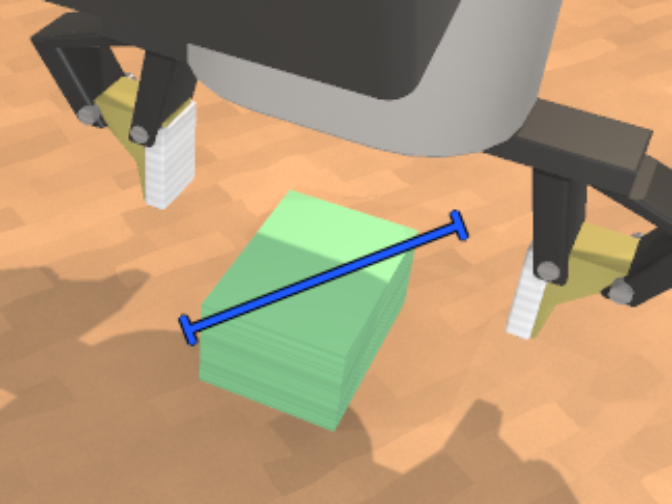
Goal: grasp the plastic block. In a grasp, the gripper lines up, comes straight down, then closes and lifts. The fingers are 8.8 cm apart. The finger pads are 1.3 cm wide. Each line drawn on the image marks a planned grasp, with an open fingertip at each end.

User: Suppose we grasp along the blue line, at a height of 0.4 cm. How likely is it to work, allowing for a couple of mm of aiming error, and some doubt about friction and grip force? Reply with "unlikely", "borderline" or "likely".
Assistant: unlikely
